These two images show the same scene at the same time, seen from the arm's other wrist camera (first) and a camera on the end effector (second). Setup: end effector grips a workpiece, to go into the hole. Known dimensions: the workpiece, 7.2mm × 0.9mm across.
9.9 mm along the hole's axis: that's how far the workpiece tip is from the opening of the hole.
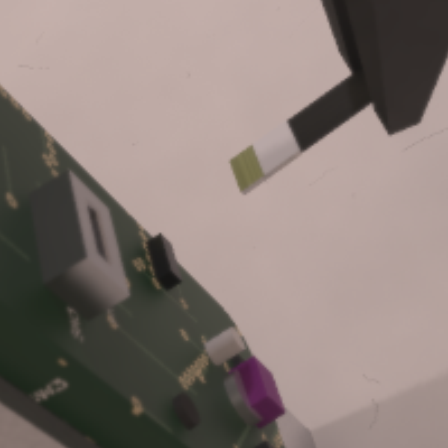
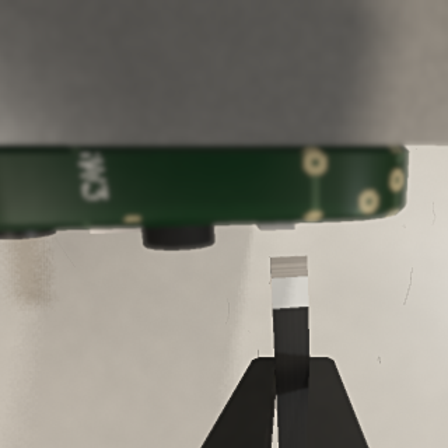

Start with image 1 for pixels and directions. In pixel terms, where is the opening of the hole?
(98, 231)

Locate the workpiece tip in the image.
(236, 177)

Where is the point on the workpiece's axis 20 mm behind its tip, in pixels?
(352, 95)

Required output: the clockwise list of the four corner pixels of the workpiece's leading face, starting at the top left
(229, 160), (232, 164), (244, 195), (240, 192)

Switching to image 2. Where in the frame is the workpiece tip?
(288, 256)

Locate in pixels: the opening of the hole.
(150, 227)

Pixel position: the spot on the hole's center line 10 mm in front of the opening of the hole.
(158, 298)

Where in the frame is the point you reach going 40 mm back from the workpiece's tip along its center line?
(295, 445)

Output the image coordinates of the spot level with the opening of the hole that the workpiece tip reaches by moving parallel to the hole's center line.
(287, 203)

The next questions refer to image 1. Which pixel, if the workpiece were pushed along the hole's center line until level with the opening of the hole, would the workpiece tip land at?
(174, 215)

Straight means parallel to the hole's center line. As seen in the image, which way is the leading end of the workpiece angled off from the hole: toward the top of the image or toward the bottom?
bottom

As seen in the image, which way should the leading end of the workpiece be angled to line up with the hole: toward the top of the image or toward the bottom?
top

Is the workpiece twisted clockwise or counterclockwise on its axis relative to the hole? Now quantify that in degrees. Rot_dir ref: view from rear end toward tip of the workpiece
Clockwise, 2 deg

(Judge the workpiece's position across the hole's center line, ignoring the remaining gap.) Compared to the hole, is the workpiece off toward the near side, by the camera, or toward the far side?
Toward the far side, 33.9 mm.

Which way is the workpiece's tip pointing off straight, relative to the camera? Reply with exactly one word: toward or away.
away

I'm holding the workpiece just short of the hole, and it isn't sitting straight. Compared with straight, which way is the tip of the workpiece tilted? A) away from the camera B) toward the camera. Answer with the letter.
A

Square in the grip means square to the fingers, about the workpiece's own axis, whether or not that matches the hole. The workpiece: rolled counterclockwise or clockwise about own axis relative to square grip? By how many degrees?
Clockwise, 16 deg
